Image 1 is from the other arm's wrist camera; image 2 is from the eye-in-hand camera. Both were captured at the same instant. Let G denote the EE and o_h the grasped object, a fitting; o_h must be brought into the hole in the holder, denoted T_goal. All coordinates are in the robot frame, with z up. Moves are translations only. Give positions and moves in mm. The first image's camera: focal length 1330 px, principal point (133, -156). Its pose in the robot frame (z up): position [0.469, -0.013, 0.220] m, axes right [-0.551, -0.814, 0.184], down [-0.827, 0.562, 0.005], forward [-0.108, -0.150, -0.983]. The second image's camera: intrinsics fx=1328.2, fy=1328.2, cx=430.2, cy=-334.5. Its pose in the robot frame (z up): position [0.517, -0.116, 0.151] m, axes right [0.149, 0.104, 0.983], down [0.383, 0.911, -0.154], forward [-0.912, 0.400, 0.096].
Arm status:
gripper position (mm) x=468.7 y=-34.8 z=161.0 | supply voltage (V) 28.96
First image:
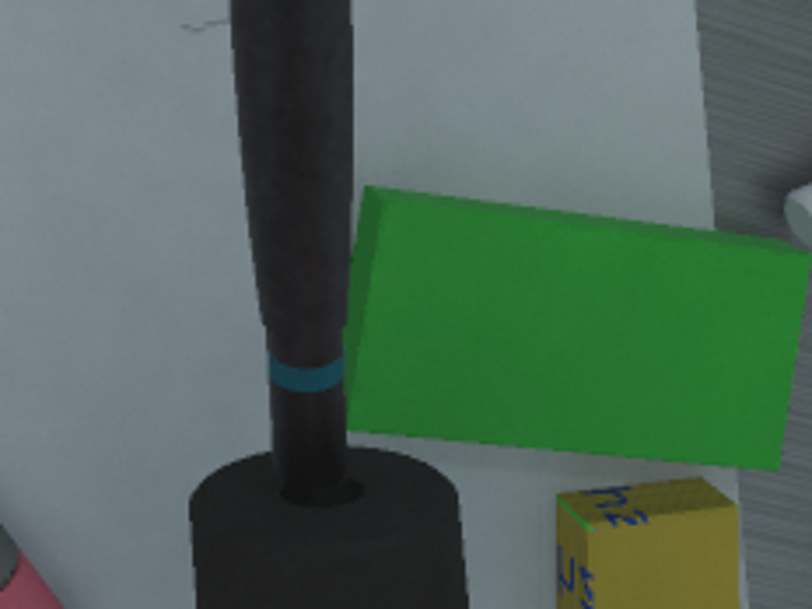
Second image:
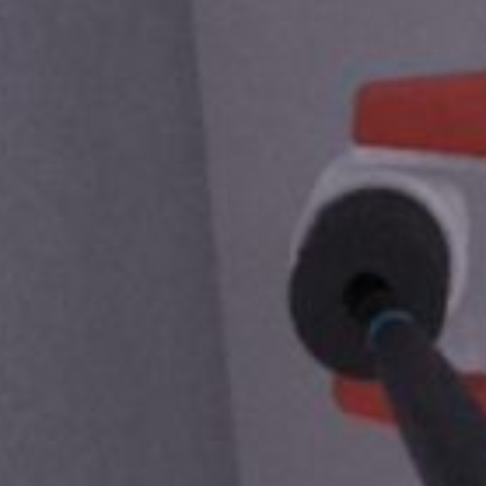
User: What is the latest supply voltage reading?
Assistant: 28.96 V

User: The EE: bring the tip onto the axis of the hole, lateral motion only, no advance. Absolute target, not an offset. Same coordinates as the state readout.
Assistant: x=468.2 y=-35.4 z=159.9
